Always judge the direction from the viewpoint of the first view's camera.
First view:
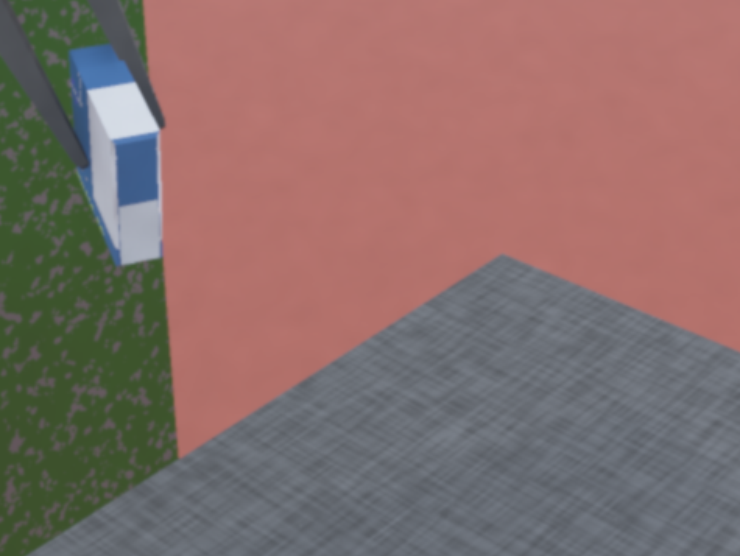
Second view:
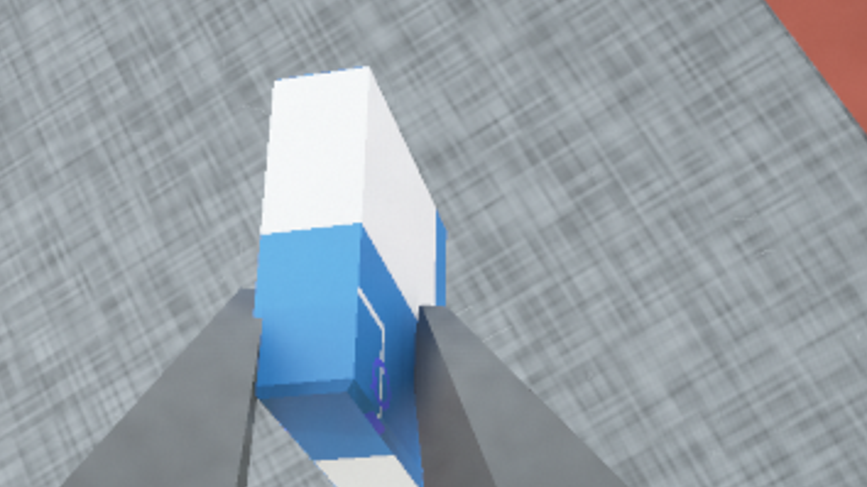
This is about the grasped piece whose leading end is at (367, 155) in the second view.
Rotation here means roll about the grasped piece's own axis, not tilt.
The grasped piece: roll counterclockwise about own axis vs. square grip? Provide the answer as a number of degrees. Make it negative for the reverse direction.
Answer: -22

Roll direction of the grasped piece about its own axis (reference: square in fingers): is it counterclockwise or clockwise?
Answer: clockwise
